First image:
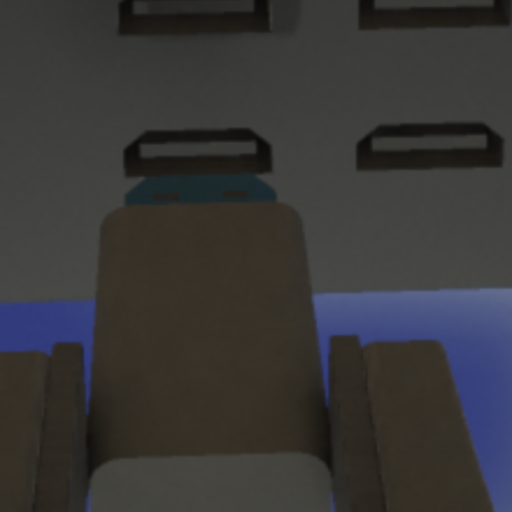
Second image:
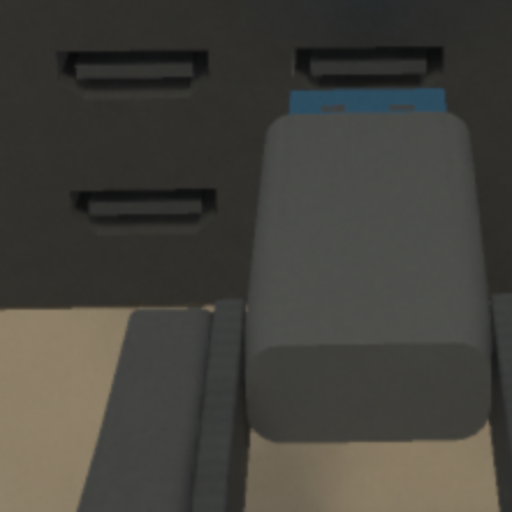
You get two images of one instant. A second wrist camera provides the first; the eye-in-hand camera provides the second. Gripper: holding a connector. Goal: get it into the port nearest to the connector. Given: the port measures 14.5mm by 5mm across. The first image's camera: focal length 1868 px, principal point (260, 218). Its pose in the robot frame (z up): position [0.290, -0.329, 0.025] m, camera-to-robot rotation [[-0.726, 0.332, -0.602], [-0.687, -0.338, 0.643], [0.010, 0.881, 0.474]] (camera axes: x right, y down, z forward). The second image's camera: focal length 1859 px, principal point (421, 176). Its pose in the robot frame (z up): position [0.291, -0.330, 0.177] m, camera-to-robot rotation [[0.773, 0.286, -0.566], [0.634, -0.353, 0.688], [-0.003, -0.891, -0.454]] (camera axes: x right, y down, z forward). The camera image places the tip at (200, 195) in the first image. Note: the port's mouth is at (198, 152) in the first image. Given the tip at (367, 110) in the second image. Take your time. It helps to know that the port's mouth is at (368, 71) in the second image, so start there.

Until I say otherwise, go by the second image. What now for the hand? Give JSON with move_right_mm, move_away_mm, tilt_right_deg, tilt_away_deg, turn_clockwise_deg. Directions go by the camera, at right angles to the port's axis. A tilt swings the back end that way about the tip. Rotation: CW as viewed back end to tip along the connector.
{"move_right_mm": 0.1, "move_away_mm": 0.0, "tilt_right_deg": 0, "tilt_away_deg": 0, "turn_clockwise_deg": 0}

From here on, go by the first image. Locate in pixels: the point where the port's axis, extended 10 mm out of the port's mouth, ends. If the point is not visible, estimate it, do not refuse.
(199, 200)

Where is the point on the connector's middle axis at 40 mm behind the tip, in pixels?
(209, 446)

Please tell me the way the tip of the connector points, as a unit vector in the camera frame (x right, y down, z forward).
[-0.04, -0.48, 0.88]

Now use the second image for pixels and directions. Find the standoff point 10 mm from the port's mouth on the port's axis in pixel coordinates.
(369, 115)

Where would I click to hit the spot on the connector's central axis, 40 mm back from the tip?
(368, 342)

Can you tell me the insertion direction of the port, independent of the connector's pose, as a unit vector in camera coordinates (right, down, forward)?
[-0.03, -0.45, 0.89]

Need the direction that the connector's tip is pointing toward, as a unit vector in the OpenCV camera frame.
[-0.03, -0.45, 0.89]

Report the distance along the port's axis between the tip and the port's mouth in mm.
9.0 mm

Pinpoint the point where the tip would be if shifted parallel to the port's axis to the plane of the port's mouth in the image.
(367, 71)

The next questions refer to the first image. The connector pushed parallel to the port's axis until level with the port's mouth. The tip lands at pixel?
(199, 152)

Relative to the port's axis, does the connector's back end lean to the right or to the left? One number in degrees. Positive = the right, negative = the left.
0

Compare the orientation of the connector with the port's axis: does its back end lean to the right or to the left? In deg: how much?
0°

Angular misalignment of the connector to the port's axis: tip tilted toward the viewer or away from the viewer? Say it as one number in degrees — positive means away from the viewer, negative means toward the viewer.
0
